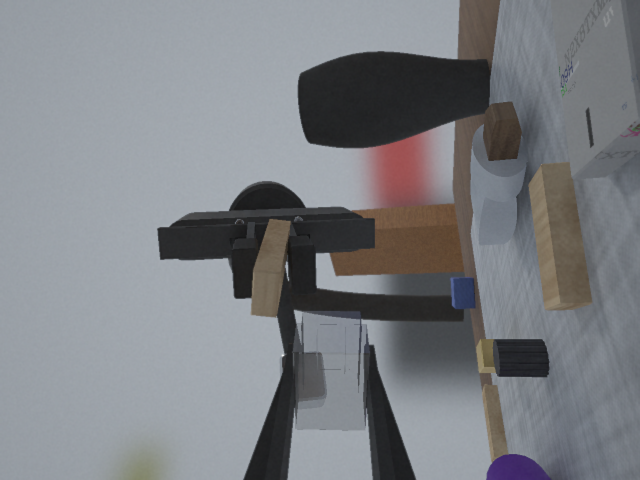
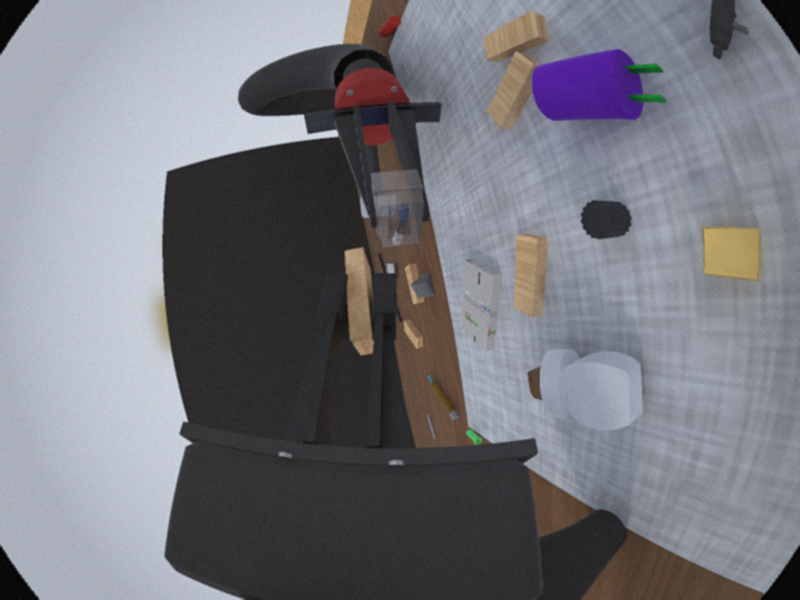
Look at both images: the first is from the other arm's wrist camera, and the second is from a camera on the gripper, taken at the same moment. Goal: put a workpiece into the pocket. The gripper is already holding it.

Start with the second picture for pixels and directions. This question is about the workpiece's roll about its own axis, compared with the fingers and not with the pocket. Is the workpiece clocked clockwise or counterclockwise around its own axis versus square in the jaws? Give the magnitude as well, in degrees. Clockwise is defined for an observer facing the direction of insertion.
6 degrees counterclockwise

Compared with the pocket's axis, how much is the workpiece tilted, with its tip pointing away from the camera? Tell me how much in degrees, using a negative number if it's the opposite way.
2

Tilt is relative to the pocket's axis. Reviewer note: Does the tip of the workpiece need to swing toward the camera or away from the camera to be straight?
The tip needs to swing 2° toward the camera.

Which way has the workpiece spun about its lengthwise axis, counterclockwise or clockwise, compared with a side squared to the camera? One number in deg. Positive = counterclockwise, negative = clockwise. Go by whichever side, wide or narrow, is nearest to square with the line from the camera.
10

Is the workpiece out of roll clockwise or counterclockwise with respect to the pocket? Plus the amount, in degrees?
7 degrees counterclockwise

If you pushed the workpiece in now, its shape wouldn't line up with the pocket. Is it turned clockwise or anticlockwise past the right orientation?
It's turned anticlockwise past it.

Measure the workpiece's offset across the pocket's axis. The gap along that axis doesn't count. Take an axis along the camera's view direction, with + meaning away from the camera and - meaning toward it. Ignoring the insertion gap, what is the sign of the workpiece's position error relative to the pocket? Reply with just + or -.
+

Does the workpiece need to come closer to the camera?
Yes.

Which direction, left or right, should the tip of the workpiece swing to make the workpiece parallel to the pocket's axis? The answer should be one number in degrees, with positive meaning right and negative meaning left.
-1
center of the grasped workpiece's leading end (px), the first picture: (265, 295)
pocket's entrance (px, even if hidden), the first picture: (331, 344)
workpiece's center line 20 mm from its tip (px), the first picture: (271, 268)
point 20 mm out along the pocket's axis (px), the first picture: (331, 312)
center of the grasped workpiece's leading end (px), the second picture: (358, 259)
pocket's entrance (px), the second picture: (401, 226)
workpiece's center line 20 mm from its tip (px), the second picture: (360, 290)
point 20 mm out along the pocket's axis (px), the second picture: (409, 258)
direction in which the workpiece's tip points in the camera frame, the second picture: [-0.15, -0.85, 0.51]
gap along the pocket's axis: 1.6 mm
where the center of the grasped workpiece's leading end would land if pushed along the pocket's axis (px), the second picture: (357, 257)
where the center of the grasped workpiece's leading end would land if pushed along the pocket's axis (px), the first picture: (264, 297)

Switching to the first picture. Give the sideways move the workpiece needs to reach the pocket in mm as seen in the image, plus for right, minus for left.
+25.7 mm

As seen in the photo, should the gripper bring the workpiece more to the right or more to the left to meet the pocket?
It should bring it more to the right.
